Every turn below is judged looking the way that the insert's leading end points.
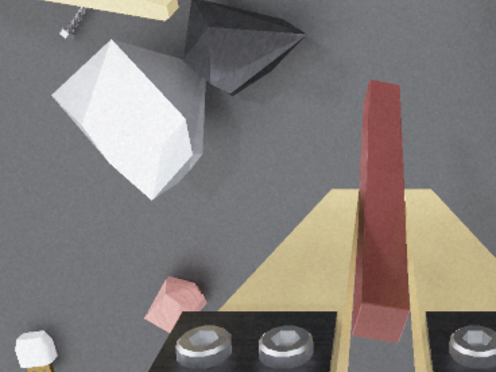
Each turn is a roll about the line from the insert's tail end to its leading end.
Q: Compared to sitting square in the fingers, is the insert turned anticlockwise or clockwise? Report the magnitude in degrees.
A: 13° clockwise

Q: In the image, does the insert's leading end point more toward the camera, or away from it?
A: away
